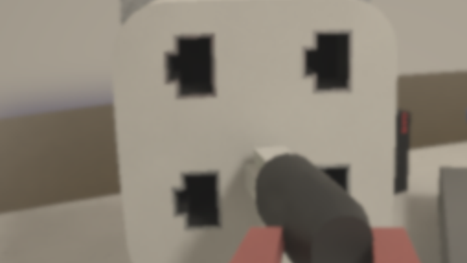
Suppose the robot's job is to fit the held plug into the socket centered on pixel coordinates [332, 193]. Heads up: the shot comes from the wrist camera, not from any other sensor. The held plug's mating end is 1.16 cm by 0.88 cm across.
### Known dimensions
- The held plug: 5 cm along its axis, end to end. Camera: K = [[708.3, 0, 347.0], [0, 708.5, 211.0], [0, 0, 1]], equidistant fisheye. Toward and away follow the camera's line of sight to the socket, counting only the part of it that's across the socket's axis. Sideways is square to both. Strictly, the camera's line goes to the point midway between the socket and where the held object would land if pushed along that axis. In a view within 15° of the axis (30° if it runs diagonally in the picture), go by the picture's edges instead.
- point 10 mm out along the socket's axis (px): (340, 208)
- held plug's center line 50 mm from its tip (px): (343, 254)

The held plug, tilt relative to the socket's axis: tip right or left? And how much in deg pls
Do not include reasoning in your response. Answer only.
left, 8 degrees

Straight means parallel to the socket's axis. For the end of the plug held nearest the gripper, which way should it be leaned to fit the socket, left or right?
left
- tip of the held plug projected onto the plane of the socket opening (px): (269, 170)
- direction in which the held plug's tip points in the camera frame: [-0.32, -0.30, 0.90]
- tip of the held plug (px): (269, 173)

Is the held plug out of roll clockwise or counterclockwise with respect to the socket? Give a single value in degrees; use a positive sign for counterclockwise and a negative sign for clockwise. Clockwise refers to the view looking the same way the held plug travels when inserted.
+1

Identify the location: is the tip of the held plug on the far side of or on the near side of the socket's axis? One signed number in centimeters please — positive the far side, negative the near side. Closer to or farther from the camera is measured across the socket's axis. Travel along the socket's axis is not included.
-1.07

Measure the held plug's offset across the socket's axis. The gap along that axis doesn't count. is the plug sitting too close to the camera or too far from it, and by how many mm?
too close to the camera, 10.7 mm
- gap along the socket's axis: 0.19 cm
